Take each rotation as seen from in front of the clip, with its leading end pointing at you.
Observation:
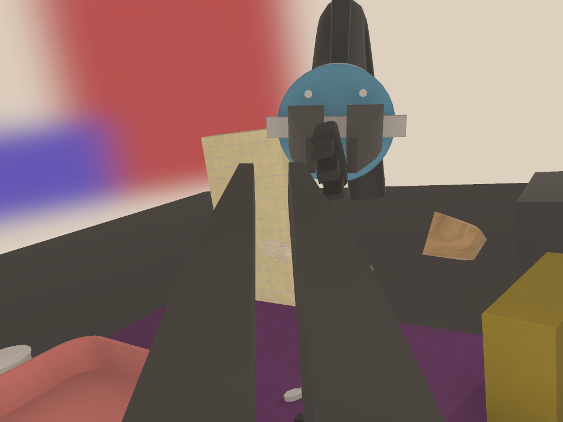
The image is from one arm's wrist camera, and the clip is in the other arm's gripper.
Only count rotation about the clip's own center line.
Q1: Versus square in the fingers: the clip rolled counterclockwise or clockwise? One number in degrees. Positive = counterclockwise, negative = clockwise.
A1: 14
